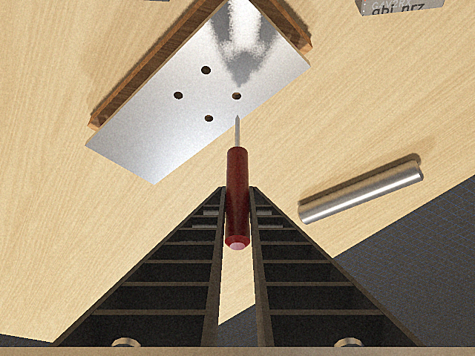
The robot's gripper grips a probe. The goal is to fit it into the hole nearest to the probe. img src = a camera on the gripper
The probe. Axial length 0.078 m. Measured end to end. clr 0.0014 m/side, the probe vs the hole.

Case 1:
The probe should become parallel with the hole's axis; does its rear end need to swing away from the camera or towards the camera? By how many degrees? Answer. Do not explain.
0°

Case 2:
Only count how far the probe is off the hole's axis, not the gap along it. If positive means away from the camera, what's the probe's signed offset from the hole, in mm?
-1.5 mm
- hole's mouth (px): [236, 96]
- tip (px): [237, 114]
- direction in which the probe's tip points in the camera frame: [0.00, -0.75, 0.66]
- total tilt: 0°
